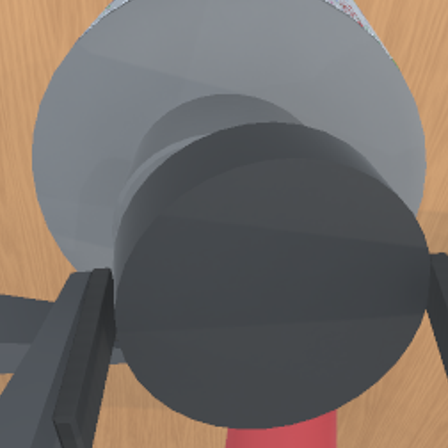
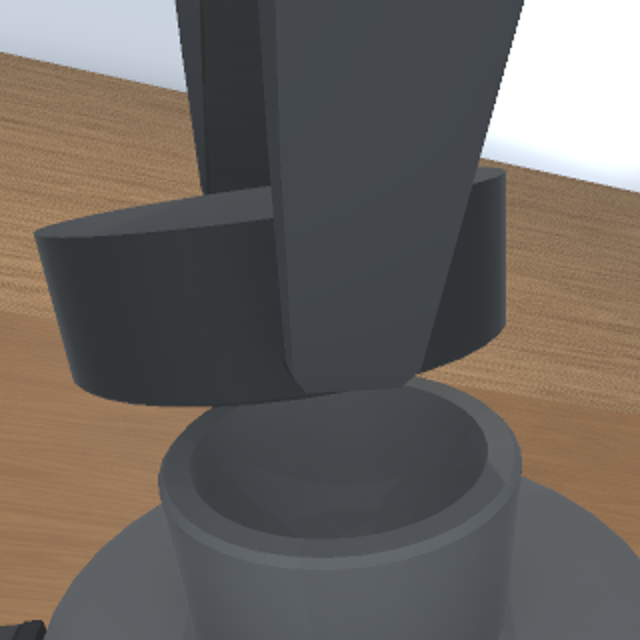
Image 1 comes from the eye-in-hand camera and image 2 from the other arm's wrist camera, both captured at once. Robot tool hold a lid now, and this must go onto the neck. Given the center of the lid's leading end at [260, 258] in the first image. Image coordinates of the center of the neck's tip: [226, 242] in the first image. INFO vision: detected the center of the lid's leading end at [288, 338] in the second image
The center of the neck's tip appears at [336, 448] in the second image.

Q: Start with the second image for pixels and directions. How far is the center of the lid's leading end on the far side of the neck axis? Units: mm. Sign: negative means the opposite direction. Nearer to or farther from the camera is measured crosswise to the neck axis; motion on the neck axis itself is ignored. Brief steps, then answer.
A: The second image: leading end at [288, 338], neck at [336, 448]
The first image: leading end at [260, 258], neck at [226, 242]
Let g be the gap along the axis, d the offset away from the second image's camera, and s the offset to the right in the second image
s ≈ -3.7 mm
In the second image it looks 10.7 mm out along the axis: 0.86 g + 0.51 d + 0.01 s = 10.7
In the first image it looks 4.8 mm across the axis (right is positive): 1.0 d - 0.07 s = 4.8
Solving: g = 9.8 mm, d = 4.5 mm
=> 4.5
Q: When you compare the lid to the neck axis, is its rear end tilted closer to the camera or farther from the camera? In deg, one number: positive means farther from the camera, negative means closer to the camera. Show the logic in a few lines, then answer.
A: If it were straight, the lid would be seen about 67° from end-on
It's seen about 78° from end-on
Its rear end leans 78 - 67 = 11° farther from the camera, so its leading end points closer to the camera
=> 11
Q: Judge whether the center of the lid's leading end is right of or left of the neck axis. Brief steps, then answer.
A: Leading end at [288, 338], neck at [336, 448]
Gap along the axis ≈ 9.7 mm
Pushed straight on, it lands at [297, 428]
Its miss has a component of 37.1 px left
Scale that way ≈ 9.94 px/mm
Offset = 37.1 / 9.94 = 3.7 mm
=> Left
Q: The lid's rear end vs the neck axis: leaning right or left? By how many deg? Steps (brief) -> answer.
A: Leading end at [288, 338]
10 mm back along its center line: [272, 225]
If it were straight, that would be at [276, 229]
The difference has a component of 3.5 px left
At about 11.35 px/mm, that's 3.5 / 11.35 = 0.3 mm
Its rear end leans asin(0.3 / 10) = 2° that way, so its leading end points right
=> Left, 2°
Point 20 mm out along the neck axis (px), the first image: [221, 319]
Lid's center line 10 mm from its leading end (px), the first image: [275, 297]
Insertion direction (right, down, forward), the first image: [-0.01, -0.47, 0.88]
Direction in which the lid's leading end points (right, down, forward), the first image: [-0.20, -0.46, 0.87]
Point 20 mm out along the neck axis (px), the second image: [321, 238]
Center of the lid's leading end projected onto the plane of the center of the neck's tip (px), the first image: [259, 224]
